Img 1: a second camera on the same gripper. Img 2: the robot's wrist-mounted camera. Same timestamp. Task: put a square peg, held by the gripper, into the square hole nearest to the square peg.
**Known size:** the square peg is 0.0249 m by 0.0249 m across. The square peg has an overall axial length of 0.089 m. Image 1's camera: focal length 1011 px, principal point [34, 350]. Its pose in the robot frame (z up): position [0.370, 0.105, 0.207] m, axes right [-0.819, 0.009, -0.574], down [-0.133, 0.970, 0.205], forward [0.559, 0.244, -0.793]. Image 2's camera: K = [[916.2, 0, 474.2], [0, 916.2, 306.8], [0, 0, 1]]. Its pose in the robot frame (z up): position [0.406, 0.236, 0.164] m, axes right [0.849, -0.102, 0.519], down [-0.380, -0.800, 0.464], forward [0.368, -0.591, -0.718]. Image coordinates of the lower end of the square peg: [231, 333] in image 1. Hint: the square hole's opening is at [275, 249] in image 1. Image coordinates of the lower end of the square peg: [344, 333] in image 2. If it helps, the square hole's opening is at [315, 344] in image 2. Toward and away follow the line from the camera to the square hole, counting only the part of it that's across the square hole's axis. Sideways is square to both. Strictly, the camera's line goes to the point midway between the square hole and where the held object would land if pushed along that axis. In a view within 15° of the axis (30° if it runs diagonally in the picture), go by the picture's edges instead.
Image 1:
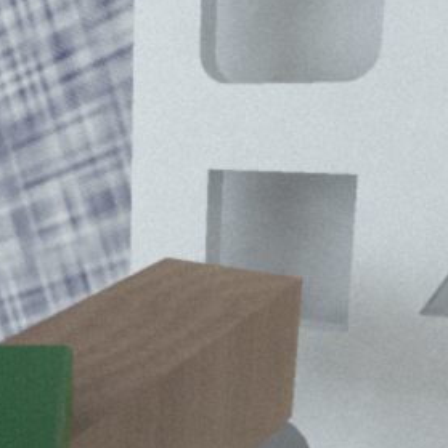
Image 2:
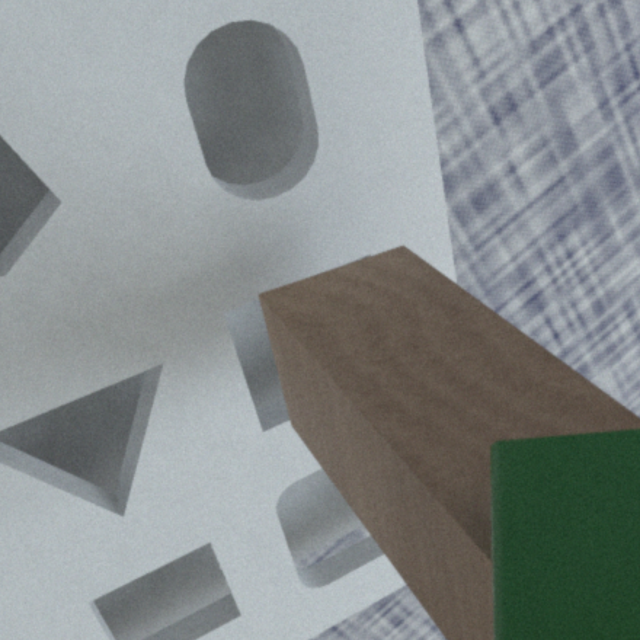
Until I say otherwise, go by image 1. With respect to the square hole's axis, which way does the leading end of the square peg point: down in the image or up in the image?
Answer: up
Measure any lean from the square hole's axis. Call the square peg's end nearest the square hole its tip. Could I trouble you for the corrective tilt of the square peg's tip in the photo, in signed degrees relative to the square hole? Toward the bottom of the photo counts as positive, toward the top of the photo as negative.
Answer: +6°
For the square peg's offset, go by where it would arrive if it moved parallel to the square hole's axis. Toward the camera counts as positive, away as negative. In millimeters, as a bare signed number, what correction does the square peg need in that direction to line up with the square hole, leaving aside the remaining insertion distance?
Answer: 6.2
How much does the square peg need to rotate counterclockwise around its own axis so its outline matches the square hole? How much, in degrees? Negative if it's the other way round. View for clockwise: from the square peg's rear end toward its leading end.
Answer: 3
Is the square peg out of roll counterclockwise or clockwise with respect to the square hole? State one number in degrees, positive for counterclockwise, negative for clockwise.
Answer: -3
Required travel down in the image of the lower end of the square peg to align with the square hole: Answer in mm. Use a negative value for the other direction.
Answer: -11.3
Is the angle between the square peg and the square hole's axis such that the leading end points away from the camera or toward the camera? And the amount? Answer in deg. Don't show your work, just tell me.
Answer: 3° toward
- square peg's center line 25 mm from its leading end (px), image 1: [164, 381]
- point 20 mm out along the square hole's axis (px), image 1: [230, 263]
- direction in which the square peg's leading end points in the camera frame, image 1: [0.57, -0.31, 0.76]
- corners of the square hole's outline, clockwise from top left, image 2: [223, 313], [370, 253], [394, 371], [262, 432]
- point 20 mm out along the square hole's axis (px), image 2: [362, 402]
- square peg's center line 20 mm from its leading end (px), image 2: [396, 386]
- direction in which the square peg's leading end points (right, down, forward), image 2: [-0.50, -0.37, 0.78]
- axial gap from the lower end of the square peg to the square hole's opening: 16.9 mm
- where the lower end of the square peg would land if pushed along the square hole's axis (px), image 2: [304, 287]
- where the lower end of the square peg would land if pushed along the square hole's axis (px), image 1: [268, 316]
